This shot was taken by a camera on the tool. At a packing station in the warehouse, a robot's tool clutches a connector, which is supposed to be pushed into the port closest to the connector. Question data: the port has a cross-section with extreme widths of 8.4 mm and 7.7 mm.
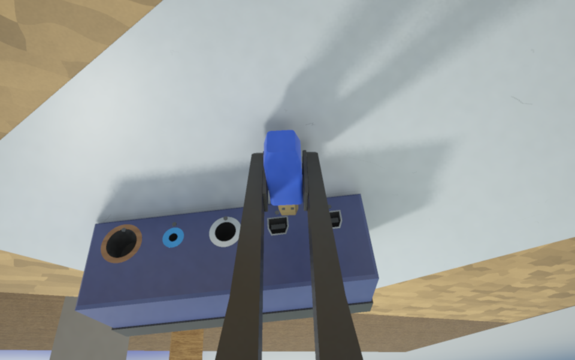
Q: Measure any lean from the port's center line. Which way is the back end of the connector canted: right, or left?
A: It's canted right.
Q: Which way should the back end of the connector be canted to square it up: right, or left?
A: It should be canted left.
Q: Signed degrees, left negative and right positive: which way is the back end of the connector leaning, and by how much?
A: +1.8°
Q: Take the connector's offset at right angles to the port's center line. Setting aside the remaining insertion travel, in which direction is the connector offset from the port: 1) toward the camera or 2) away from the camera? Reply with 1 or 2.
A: 1
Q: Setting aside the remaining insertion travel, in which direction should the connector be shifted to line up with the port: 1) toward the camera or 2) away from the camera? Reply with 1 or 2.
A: 2
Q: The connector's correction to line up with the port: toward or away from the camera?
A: Away
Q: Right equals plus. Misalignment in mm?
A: 6.0 mm
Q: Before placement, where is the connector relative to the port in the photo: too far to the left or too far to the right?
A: It's too far to the right.
